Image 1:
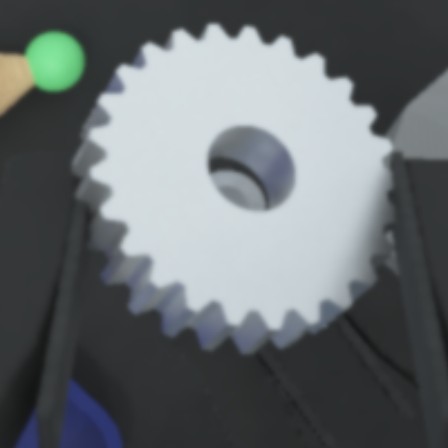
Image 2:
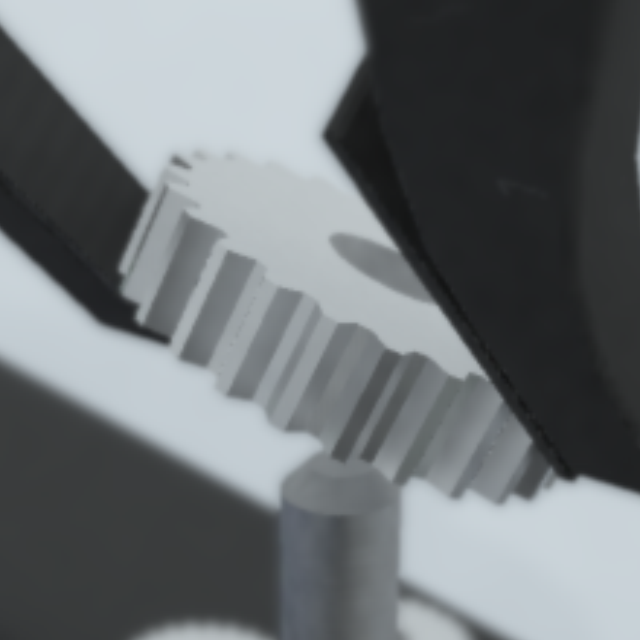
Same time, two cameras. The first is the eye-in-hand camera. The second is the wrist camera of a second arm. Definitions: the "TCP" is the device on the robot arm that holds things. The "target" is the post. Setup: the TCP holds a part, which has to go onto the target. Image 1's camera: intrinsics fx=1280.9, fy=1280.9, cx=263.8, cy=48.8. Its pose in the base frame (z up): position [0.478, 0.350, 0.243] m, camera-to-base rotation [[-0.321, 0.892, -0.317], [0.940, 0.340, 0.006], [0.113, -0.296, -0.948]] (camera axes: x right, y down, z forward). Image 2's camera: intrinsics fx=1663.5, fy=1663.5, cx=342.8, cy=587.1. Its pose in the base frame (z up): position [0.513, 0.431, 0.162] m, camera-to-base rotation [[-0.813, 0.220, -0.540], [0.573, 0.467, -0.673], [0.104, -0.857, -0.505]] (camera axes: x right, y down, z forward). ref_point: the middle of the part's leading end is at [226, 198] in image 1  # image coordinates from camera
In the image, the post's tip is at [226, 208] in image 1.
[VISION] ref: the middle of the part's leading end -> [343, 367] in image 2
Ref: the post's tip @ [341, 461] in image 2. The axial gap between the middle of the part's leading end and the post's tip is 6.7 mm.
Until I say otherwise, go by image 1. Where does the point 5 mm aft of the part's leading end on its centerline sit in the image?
[244, 177]
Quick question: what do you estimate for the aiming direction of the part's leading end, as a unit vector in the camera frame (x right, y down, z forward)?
[-0.35, 0.49, 0.80]
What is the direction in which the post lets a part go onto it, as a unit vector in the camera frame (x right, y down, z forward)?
[-0.04, 0.25, 0.97]
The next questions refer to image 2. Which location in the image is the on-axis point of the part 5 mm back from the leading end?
[378, 298]
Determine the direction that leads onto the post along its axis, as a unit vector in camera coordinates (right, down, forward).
[-0.01, 0.86, 0.51]
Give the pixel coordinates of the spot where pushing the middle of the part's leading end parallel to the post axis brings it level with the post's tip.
[342, 461]
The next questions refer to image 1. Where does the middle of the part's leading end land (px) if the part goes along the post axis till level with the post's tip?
[226, 207]
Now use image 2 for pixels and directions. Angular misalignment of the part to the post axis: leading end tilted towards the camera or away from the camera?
towards
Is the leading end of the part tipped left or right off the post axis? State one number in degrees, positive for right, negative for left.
-25
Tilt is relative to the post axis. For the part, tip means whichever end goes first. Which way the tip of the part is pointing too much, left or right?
It points too much to the left.
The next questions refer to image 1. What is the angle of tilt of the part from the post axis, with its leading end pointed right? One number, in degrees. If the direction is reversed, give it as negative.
-19
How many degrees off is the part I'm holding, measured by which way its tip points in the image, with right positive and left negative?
-19°
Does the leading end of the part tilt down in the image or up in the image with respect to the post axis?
down
